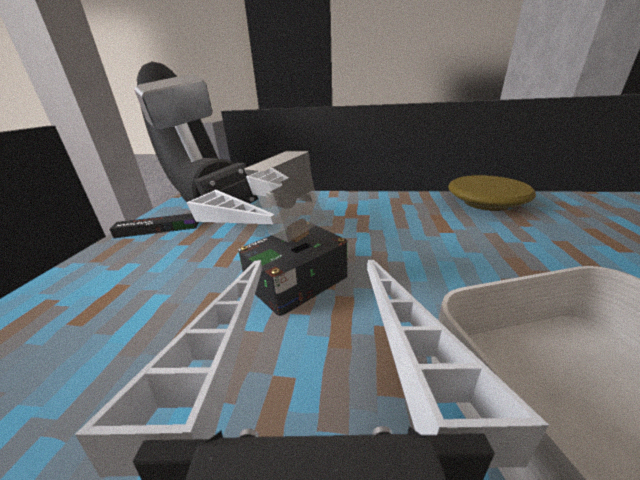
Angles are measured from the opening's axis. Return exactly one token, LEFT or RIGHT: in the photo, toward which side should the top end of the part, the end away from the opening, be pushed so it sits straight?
RIGHT

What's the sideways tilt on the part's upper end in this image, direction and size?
Left, 11°

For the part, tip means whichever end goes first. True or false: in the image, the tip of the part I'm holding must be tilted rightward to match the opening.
False
